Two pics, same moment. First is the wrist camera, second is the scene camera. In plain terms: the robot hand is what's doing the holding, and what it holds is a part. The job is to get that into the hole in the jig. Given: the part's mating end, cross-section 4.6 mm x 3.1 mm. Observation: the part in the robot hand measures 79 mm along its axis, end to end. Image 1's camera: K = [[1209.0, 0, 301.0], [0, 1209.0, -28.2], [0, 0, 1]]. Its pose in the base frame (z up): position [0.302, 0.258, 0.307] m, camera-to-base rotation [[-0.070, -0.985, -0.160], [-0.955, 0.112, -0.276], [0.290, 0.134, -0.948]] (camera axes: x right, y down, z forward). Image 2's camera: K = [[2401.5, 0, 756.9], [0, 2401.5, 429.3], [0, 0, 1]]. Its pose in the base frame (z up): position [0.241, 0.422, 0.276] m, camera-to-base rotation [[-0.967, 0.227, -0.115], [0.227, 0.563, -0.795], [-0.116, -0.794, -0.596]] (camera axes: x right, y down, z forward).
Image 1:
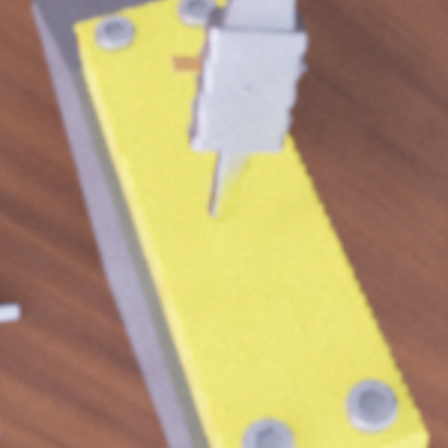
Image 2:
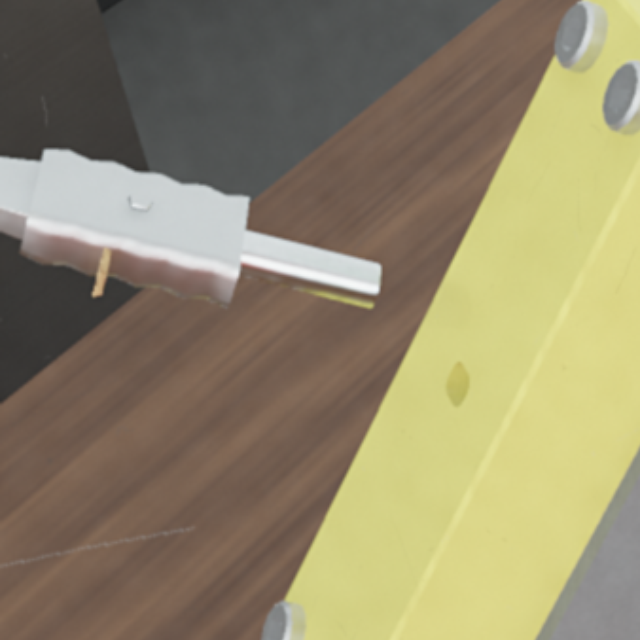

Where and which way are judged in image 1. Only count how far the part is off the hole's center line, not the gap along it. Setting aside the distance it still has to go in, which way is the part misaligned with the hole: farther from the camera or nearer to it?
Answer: Nearer
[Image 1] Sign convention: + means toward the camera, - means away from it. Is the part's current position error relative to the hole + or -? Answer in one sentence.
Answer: The error is +.
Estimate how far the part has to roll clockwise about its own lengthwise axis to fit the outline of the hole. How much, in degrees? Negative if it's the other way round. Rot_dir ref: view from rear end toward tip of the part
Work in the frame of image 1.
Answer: -14
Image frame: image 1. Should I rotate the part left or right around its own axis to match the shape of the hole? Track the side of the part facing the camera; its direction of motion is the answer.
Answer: right
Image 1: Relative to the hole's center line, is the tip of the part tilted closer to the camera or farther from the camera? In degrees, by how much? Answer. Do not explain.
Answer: closer, 12°
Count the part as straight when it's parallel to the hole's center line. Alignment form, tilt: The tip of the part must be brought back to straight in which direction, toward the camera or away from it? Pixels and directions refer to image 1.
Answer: The tip must be brought back 12° away from the camera.
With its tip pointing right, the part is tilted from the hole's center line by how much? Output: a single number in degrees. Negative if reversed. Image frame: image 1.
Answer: -11
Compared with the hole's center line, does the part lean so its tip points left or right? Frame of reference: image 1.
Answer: left
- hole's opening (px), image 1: (225, 206)
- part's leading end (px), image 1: (222, 209)
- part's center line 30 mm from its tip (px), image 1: (255, 31)
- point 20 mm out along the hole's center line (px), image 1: (218, 126)
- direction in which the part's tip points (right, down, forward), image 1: [-0.17, 0.81, 0.56]
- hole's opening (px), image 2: (457, 384)
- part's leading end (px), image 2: (375, 286)
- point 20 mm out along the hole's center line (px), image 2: (273, 334)
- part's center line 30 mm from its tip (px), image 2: (51, 205)
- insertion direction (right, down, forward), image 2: [0.80, 0.23, 0.55]
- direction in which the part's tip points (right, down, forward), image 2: [0.93, 0.22, 0.30]
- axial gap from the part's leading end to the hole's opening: 13.9 mm
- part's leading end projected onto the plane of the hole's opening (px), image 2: (503, 323)
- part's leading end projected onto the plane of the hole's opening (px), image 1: (227, 262)
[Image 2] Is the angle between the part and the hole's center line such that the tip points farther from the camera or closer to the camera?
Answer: closer
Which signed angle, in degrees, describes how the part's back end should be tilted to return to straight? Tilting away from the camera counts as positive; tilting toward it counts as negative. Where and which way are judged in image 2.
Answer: -16°
